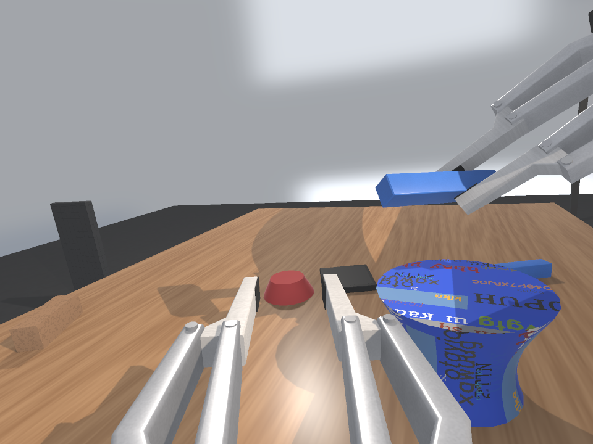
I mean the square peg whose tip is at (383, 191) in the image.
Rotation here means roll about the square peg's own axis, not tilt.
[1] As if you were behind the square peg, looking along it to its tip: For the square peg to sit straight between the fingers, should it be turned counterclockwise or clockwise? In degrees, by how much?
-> Clockwise, 16°
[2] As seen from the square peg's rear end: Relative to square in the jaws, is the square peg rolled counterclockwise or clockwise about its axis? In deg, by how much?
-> Counterclockwise, 16°
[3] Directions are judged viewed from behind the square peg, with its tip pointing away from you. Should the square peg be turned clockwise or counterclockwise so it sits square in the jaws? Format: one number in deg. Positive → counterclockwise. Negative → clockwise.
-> -16
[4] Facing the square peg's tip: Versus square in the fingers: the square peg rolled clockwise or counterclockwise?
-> Clockwise
